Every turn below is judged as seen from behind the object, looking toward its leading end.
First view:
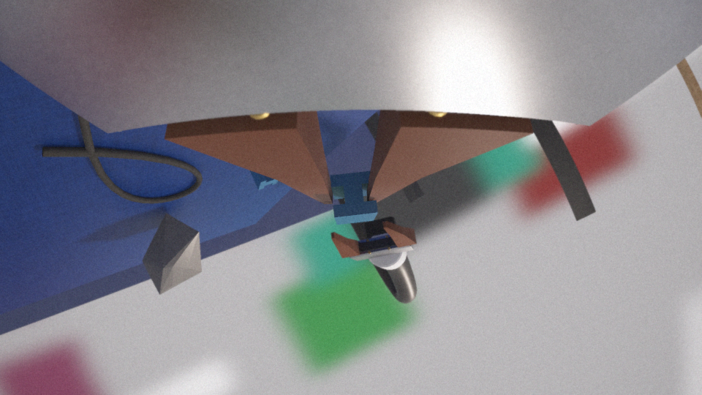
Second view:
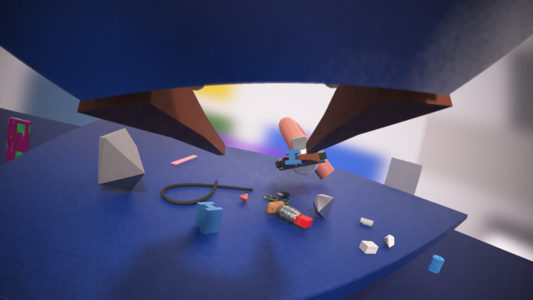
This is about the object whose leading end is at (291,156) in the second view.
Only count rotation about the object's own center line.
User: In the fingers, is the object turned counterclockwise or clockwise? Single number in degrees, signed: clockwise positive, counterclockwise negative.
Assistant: -6
